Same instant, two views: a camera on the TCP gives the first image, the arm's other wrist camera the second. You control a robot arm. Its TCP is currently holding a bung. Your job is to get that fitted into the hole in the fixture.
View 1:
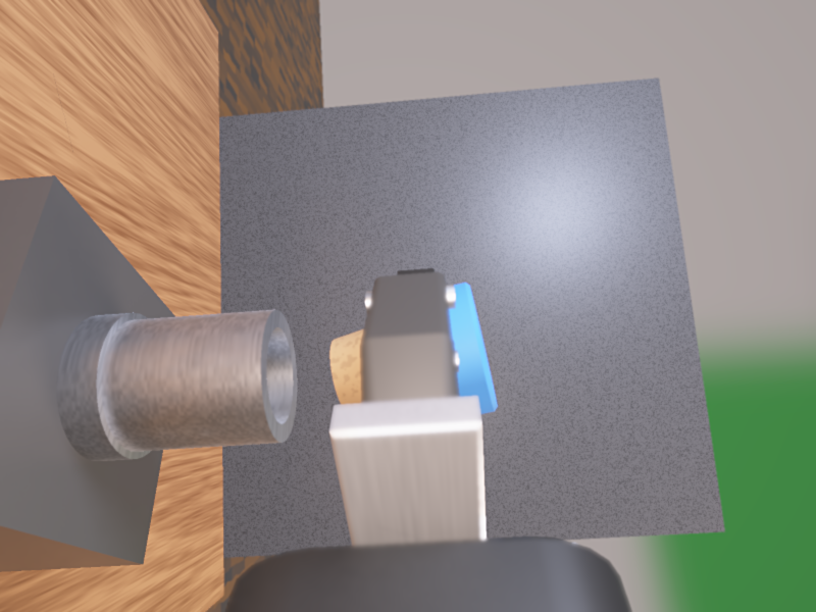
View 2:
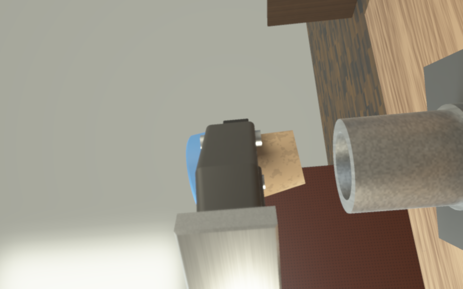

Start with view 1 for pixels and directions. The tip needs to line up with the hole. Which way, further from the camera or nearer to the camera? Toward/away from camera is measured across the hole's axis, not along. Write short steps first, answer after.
View 1: tip at (342, 376), hole at (280, 375)
View 2: tip at (298, 156), hole at (342, 165)
Let g be the gap along the axis, d the offset away from view 1's camera, and s the offset downward in view 1
s ≈ 1.4 mm
In view 1 it looks 17.1 mm out along the axis: 0.96 g + 0.26 d = 17.1
In view 2 it looks -5.0 mm across the axis (down is positive): -0.94 d - 0.35 s = -5.0
Solving: g = 16.5 mm, d = 4.8 mm
Answer: Nearer
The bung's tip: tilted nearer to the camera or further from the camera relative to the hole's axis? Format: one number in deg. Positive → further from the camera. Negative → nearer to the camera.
5
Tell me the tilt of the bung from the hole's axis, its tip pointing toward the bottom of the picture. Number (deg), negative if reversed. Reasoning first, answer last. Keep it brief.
Tip at (342, 376)
30 mm back along its center line: (445, 353)
If it were straight, that would be at (448, 368)
The difference has a component of 15.4 px toward the top of the picture
At about 3.6 px/mm, that's 15.4 / 3.6 = 4.3 mm
Its back end leans asin(4.3 / 30) = 8° that way, so its tip points toward the bottom of the picture
Answer: 8
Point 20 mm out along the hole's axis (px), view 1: (352, 370)
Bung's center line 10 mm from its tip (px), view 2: (273, 162)
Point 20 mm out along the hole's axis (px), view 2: (291, 170)
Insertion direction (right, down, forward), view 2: [0.99, -0.09, -0.06]
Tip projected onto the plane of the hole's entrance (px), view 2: (341, 153)
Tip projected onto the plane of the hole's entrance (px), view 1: (285, 379)
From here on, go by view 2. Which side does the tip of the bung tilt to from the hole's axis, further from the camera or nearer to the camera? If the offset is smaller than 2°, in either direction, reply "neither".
Nearer
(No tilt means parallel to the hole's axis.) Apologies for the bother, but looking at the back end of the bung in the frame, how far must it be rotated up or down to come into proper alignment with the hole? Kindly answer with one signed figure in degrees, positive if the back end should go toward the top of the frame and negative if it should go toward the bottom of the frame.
+8°
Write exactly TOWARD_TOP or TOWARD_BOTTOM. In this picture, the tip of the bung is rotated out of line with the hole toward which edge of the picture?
TOWARD_TOP
